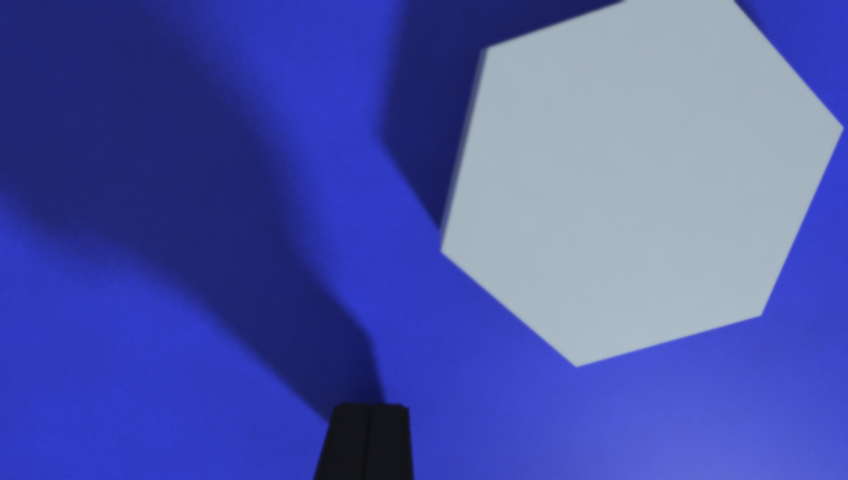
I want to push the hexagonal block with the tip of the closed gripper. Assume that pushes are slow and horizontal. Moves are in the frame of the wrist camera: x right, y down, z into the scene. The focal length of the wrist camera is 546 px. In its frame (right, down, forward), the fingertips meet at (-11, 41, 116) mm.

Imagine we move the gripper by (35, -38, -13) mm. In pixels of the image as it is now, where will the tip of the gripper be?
(551, 253)

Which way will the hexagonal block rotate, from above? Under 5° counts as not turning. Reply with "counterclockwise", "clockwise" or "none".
none

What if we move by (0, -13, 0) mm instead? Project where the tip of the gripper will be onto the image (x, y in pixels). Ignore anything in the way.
(372, 371)

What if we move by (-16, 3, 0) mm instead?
(298, 446)

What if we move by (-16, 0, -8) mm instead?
(288, 449)
